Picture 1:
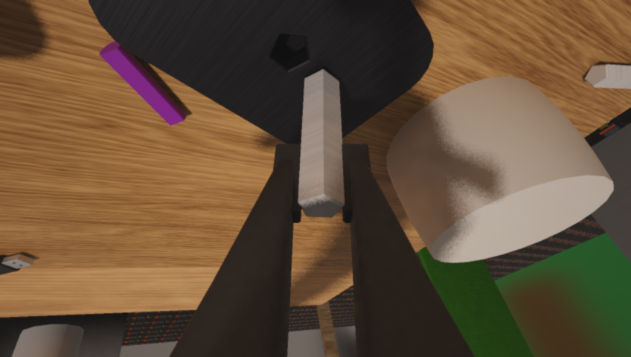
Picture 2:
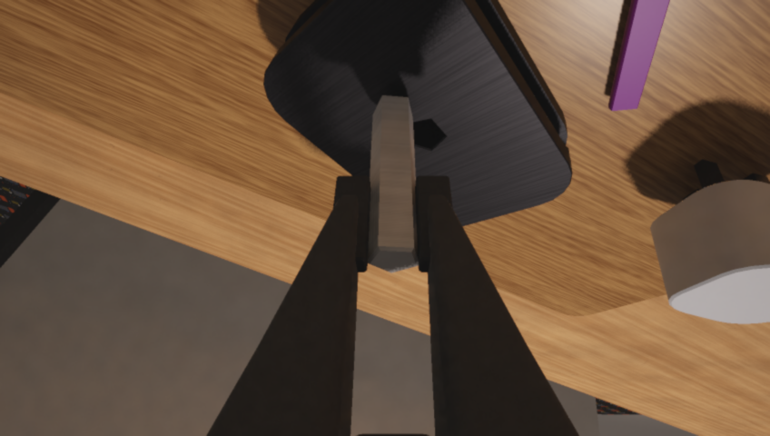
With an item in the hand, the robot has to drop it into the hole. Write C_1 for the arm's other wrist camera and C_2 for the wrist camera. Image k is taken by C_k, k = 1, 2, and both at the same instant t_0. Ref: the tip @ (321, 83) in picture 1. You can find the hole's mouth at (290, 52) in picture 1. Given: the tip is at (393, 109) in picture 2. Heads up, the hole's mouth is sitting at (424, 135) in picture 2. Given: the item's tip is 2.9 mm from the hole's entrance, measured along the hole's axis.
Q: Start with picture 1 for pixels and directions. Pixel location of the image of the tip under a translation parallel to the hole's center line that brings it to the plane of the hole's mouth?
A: (320, 78)

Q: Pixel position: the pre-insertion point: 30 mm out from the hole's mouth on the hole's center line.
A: (303, 108)

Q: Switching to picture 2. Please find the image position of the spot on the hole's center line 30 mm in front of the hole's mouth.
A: (411, 204)

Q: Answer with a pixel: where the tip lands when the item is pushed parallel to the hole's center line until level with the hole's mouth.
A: (395, 103)

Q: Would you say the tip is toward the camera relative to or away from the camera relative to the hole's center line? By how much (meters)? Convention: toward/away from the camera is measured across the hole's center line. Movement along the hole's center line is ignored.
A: toward, 0.0105 m

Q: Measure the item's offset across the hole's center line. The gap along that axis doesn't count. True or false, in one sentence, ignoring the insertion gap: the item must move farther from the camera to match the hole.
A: True, it must move farther from the camera.

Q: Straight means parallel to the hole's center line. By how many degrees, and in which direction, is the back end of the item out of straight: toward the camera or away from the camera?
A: 3°, toward the camera

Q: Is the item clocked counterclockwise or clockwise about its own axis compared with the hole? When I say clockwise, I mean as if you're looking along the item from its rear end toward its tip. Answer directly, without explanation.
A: clockwise

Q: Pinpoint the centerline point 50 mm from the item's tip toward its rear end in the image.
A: (393, 245)

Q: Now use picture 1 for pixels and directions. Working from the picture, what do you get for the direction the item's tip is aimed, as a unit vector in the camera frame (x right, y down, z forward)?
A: [0.00, -0.81, 0.59]

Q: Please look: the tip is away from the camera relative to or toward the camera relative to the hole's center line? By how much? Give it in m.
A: away, 0.0136 m

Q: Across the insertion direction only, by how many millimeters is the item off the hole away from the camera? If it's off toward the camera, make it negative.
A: +13.6 mm
